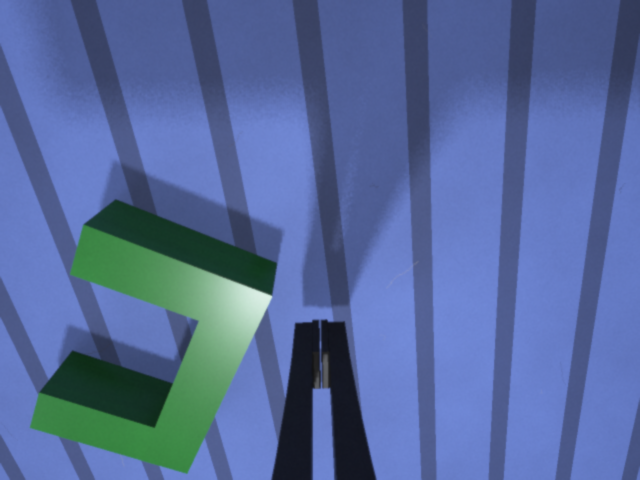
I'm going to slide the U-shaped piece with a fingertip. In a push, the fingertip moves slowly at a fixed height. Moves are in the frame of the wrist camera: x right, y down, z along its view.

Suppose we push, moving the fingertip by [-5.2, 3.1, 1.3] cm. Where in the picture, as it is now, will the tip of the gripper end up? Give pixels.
[160, 422]

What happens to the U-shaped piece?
It slides, and turns clockwise by about 15° (seen from above).

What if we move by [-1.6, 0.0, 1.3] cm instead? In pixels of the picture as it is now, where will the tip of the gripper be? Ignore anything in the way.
[269, 327]

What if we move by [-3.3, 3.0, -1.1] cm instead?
[200, 454]

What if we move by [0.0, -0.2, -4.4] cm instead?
[320, 374]
